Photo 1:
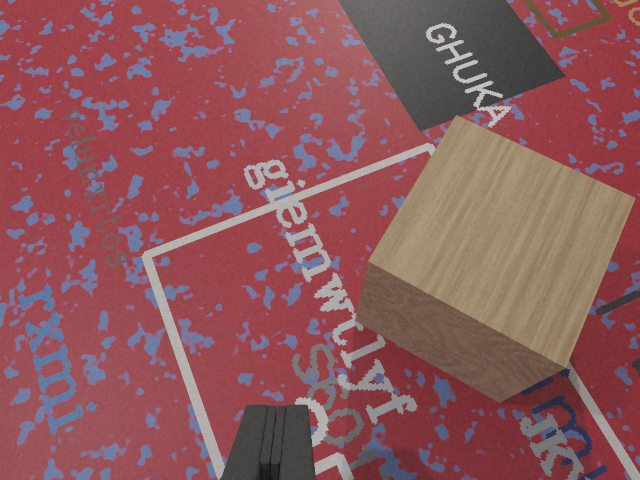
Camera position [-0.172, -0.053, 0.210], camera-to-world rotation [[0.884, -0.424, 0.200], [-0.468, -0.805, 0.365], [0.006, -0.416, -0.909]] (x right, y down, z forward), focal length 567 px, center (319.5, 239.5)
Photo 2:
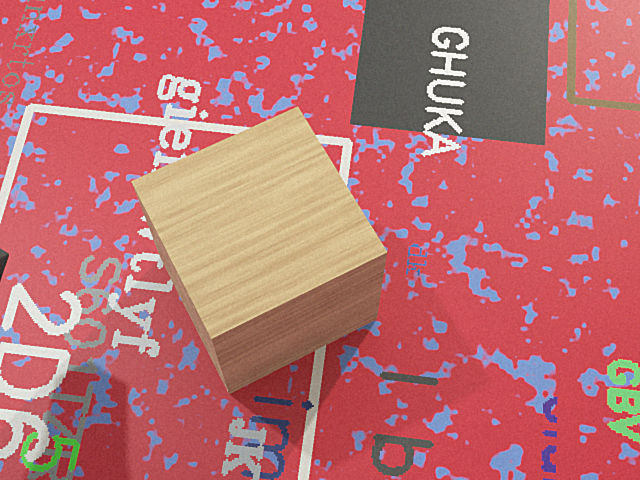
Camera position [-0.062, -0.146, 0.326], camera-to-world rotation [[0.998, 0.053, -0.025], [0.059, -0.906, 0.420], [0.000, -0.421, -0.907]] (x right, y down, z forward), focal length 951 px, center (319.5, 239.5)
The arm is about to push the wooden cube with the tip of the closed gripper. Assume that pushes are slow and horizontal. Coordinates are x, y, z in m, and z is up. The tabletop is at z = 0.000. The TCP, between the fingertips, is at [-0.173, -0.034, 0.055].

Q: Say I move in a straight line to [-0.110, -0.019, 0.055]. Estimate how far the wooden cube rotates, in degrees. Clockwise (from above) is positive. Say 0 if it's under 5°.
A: 0

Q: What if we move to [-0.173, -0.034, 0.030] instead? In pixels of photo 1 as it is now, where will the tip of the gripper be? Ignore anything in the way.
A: [282, 439]

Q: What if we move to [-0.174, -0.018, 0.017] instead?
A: [260, 399]

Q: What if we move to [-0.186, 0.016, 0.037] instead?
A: [174, 308]

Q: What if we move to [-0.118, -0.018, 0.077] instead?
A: [440, 254]

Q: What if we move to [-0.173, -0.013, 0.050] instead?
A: [245, 363]
